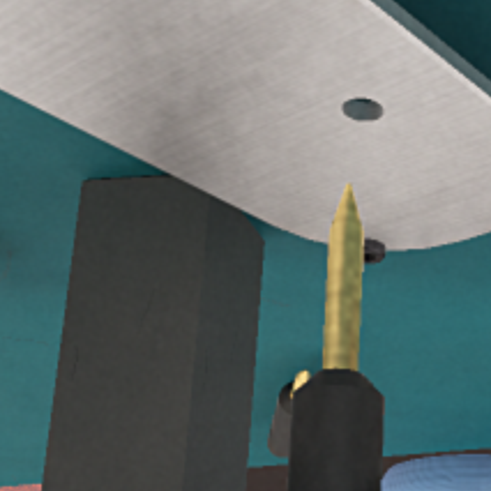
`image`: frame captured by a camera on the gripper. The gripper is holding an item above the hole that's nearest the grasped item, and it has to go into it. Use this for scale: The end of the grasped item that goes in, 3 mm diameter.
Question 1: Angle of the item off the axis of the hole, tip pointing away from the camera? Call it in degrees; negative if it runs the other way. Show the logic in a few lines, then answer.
If it were straight, the item would be seen about 62° from end-on
It's seen about 65° from end-on
Its tail end leans 65 - 62 = 3° away from the camera, so its tip points towards the camera
So: -3
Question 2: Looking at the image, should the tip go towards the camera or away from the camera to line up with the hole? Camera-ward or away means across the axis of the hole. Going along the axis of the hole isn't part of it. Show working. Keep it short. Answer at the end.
Tip at (349, 184), hole at (362, 110)
Gap along the axis ≈ 10.3 mm
Pushed straight in, it lands at (354, 80)
Its miss has a component of 28.5 px towards the camera
Scale that way ≈ 6.11 px/mm
Offset = 28.5 / 6.11 = 4.7 mm
So: Away
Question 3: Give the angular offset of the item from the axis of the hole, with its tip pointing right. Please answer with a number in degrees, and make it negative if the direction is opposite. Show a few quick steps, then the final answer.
Tip at (349, 184)
20 mm back along its center line: (338, 408)
If it were straight, that would be at (337, 404)
The difference has a component of 1.0 px right
At about 12.35 px/mm, that's 1.0 / 12.35 = 0.1 mm
Its tail end leans asin(0.1 / 20) = 0° that way
So: 0
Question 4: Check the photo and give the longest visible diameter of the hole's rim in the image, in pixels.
43 px
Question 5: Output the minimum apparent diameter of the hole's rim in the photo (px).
23 px
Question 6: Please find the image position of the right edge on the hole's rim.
(384, 112)
